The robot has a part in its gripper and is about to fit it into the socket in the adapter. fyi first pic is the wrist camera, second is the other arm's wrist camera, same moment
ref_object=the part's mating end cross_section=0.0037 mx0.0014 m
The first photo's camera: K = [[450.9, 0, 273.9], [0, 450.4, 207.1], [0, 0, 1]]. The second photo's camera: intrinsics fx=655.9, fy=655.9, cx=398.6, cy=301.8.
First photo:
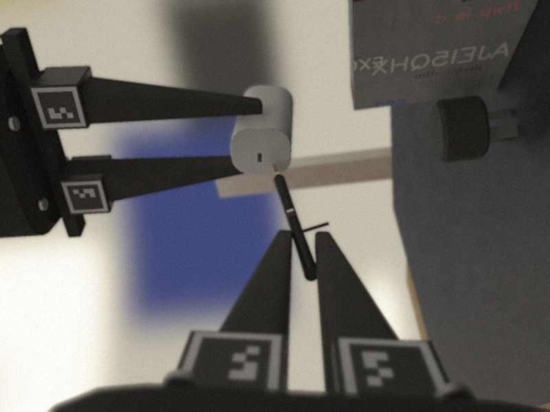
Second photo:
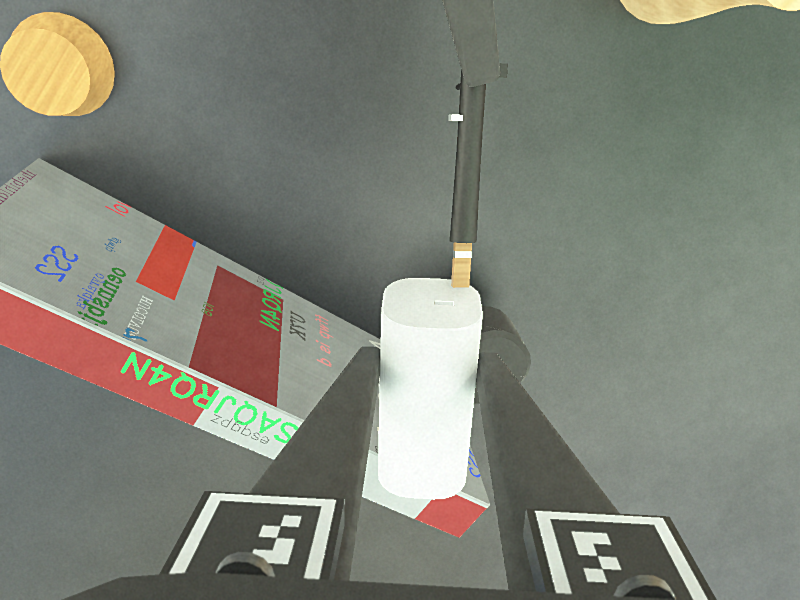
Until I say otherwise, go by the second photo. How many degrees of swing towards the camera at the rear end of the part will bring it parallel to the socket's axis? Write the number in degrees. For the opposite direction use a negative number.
13
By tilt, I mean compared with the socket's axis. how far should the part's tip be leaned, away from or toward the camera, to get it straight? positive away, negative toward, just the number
+13°
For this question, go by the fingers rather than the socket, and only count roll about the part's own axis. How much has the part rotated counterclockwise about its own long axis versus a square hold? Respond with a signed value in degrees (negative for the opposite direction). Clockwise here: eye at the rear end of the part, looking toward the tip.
14
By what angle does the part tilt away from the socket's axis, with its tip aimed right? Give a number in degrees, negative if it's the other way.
1
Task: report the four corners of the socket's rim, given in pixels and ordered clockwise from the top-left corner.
(434, 300), (453, 301), (453, 305), (434, 304)
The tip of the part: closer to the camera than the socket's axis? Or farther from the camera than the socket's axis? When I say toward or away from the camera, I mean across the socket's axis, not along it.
Farther
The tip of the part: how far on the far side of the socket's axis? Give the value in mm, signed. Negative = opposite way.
6.2
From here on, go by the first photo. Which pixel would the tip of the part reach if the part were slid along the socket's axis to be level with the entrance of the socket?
(275, 166)
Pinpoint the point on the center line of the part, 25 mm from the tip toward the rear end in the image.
(287, 203)
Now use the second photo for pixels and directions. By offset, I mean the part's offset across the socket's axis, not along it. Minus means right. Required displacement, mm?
3.1 mm
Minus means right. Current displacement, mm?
-3.1 mm
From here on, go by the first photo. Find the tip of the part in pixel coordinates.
(275, 167)
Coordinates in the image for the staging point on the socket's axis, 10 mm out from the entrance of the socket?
(257, 171)
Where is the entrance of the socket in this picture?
(259, 158)
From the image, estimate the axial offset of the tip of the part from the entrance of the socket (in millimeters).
1.0
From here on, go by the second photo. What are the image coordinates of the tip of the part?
(460, 286)
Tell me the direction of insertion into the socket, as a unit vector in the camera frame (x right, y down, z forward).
[-0.03, 0.89, 0.46]
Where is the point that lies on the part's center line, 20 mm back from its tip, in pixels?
(466, 193)
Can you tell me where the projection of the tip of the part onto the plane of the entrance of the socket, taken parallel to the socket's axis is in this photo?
(459, 290)
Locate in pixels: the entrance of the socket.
(444, 302)
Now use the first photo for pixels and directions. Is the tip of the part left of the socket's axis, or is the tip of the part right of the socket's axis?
Right
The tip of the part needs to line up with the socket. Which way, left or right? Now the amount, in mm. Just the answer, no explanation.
6.4 mm left
